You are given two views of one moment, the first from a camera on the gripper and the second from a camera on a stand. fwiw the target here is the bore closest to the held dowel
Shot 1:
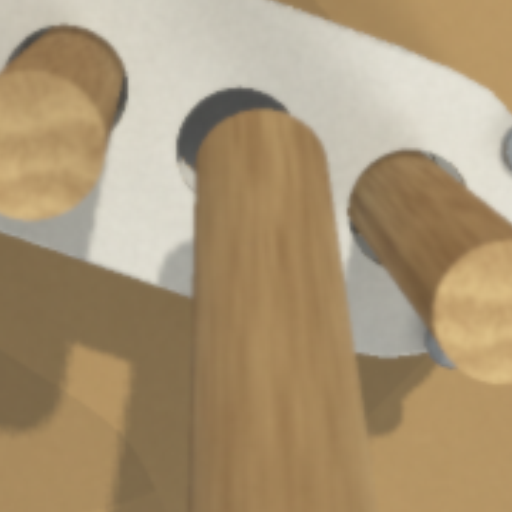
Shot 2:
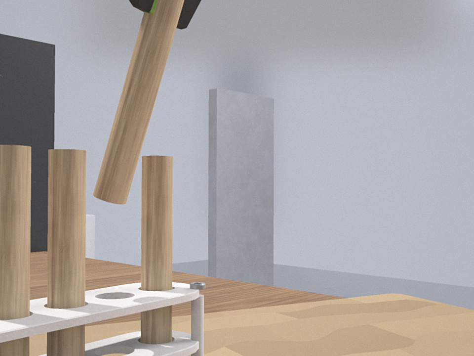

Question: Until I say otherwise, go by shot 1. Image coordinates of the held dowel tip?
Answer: x=261, y=170
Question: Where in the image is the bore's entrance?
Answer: x=238, y=150
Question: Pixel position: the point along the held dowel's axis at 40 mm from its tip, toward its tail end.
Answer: x=276, y=422
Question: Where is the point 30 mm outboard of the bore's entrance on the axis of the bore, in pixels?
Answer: x=255, y=190
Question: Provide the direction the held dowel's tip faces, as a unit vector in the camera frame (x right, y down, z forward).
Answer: [0.01, -0.48, 0.88]
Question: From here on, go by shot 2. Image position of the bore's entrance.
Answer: x=115, y=295
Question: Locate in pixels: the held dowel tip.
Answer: x=109, y=198
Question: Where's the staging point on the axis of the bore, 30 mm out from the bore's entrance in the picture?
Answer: x=115, y=213
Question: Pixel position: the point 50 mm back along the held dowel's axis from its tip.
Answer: x=146, y=67
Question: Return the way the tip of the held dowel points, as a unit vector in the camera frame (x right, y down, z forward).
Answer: [-0.29, 0.95, 0.11]
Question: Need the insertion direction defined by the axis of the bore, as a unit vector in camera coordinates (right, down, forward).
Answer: [0.00, 1.00, -0.02]
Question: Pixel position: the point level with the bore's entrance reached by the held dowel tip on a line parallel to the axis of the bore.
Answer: x=108, y=295
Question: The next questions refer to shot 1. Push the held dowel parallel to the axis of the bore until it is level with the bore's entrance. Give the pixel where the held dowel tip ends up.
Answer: x=241, y=126
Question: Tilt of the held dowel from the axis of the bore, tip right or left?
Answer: right
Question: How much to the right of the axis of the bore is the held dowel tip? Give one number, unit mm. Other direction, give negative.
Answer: 0
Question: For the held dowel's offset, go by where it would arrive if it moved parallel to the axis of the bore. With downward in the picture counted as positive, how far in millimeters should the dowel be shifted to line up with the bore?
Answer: +3 mm
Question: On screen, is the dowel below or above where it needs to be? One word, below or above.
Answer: above
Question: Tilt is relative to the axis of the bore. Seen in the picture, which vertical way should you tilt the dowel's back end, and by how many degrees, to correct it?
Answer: Up, 18°
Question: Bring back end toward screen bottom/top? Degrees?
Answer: Toward screen top, 18°
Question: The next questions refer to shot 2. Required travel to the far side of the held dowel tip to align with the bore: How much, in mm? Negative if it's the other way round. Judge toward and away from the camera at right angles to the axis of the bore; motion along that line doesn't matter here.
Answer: -2
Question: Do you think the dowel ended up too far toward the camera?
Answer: No
